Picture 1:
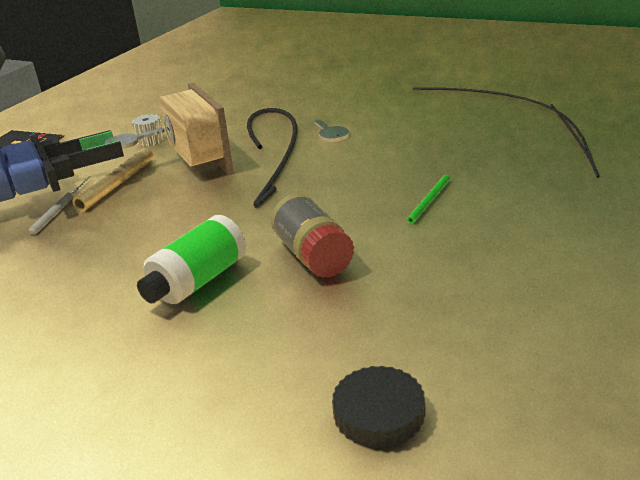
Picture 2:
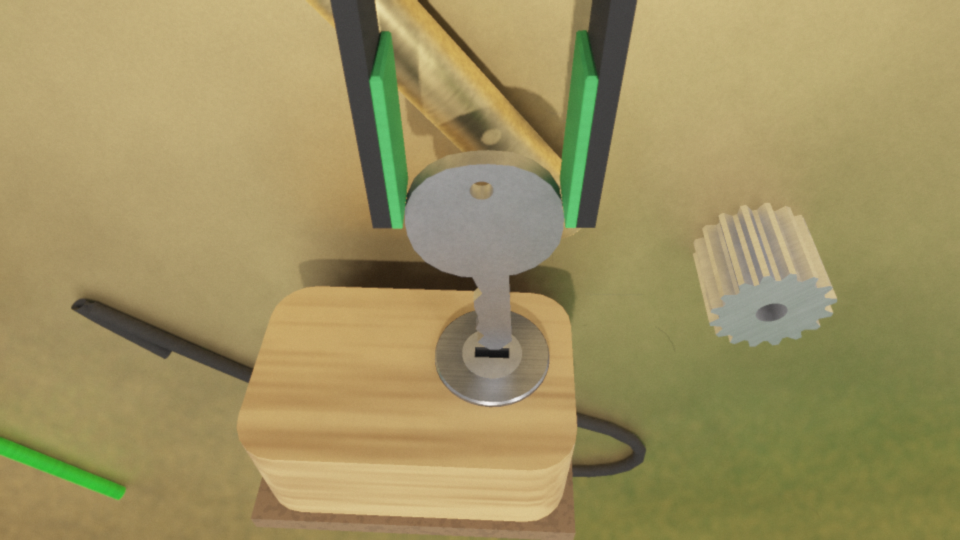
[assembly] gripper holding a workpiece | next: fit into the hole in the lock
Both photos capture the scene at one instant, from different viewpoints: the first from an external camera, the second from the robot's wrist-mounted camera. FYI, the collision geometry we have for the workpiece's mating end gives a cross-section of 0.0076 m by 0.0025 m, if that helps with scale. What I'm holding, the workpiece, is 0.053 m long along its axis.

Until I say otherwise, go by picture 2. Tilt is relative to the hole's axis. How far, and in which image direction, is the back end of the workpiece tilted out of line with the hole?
3° to the left
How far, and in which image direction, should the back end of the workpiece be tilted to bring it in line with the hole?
3° to the right
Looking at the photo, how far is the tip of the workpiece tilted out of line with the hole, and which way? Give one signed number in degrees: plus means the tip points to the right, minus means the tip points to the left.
3°
